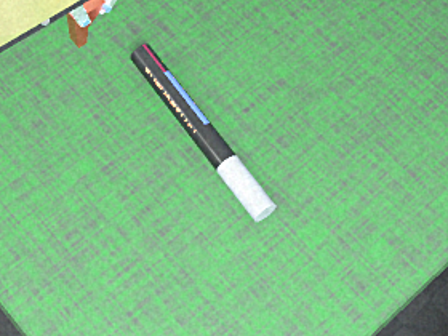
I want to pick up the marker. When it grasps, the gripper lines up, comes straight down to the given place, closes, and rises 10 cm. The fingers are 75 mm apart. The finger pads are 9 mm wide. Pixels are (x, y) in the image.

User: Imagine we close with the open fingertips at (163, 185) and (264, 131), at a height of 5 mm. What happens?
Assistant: It's held firmly, and lifts cleanly.
